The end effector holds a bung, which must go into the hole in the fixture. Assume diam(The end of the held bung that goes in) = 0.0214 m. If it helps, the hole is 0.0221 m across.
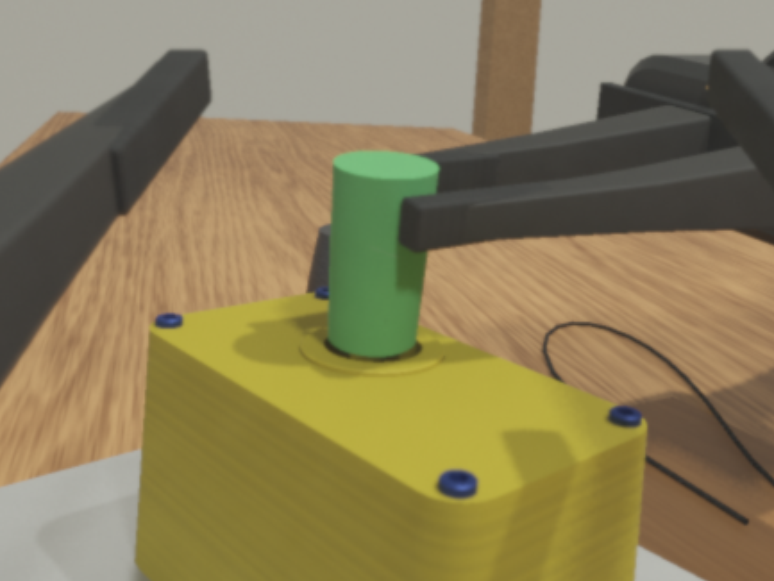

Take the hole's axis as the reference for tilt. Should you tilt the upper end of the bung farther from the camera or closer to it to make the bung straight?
farther
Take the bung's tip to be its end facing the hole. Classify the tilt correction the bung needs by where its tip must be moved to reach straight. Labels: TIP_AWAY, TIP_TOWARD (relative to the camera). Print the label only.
TIP_TOWARD
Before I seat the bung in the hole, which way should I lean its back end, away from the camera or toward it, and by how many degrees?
Away from the camera, by 7 degrees.
